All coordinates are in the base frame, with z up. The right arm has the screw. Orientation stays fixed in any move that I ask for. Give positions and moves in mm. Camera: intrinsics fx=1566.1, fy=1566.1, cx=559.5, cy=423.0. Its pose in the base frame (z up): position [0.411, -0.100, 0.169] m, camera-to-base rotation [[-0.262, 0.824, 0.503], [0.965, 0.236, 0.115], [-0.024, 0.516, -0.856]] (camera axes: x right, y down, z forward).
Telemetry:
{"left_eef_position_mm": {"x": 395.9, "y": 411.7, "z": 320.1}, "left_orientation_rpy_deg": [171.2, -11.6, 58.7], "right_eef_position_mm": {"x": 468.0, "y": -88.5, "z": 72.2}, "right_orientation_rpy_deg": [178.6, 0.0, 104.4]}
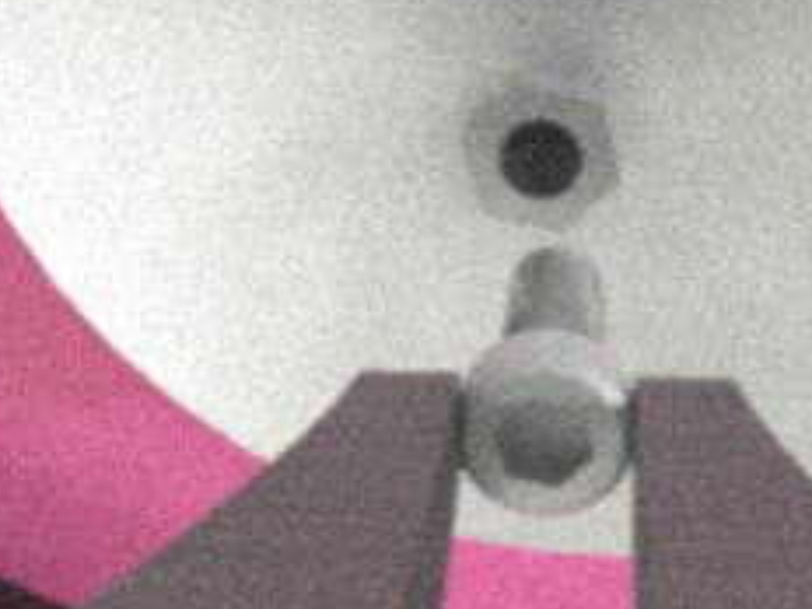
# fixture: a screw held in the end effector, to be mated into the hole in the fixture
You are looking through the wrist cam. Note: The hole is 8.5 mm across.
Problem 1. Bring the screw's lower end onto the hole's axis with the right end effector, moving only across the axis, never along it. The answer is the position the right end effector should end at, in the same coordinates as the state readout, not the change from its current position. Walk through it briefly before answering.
Now at {"x": 468.0, "y": -88.5, "z": 72.2}
Move by {"x": 0.9, "y": -2.2, "z": 0.0}
x: 468.0 + 0.9 = 468.9
y: -88.5 - 2.2 = -90.7
z: 72.2 + 0.0 = 72.2
Answer: {"x": 468.9, "y": -90.7, "z": 72.2}
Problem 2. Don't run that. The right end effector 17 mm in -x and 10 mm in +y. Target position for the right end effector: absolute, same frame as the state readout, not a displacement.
{"x": 451.0, "y": -78.5, "z": 72.2}
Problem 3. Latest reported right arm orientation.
[178.6, 0.0, 104.4]
